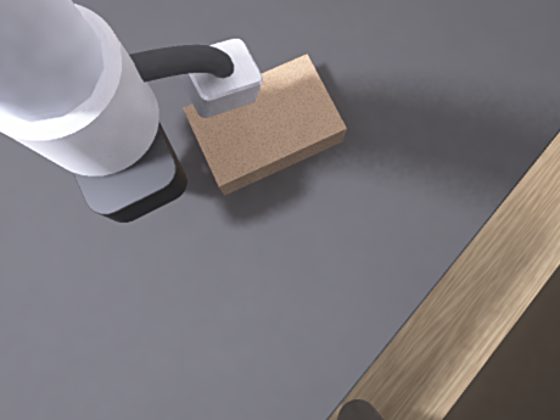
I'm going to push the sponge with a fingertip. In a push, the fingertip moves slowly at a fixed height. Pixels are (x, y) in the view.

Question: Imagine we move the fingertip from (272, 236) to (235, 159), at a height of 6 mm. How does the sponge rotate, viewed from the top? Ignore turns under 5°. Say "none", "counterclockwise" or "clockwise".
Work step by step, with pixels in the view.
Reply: In the view, it goes mostly up.
The center of mass is at (265, 125). Projected to the push's height, it's at (266, 129).
The push's line passes left of the center of mass.
Pushing up, left of the center of mass, turns it clockwise.
Answer: clockwise
